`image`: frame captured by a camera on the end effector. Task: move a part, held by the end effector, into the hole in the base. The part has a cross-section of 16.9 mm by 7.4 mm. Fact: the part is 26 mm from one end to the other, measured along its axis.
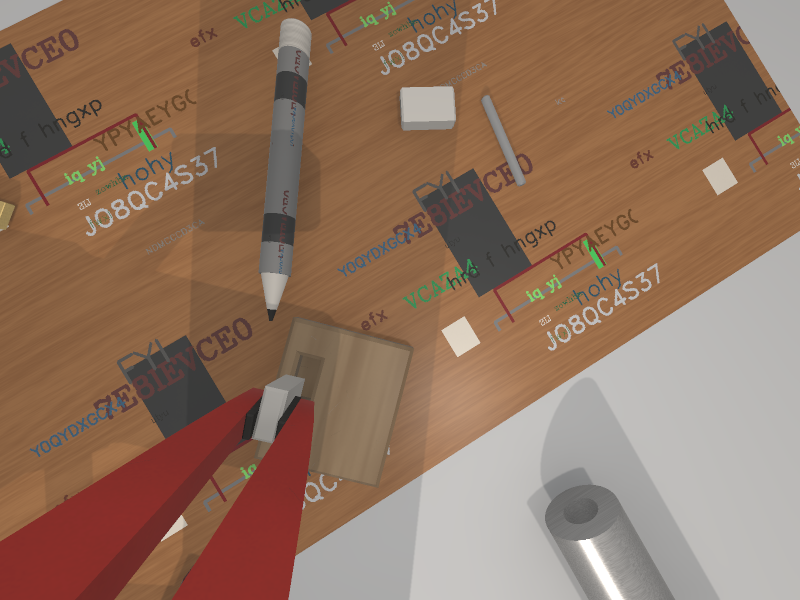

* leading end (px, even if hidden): [290, 397]
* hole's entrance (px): [304, 379]
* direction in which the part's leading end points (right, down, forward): [-0.06, 0.04, 1.00]
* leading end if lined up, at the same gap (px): [293, 387]
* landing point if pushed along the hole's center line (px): [301, 388]

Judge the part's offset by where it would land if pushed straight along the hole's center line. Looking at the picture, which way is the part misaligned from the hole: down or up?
Down
